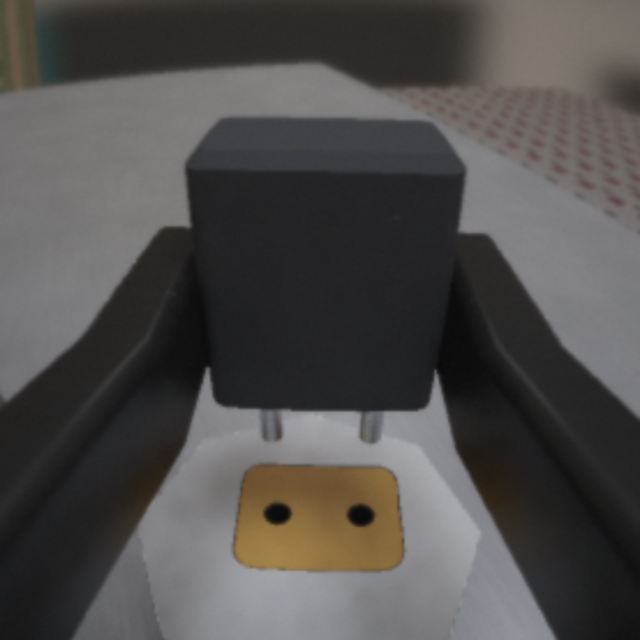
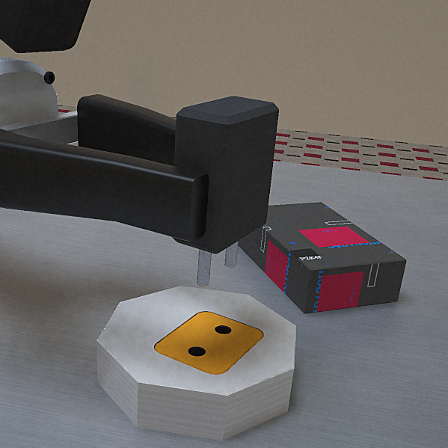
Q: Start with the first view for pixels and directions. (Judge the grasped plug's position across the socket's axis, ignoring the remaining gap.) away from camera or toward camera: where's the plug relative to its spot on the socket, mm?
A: away from camera, 0.6 mm
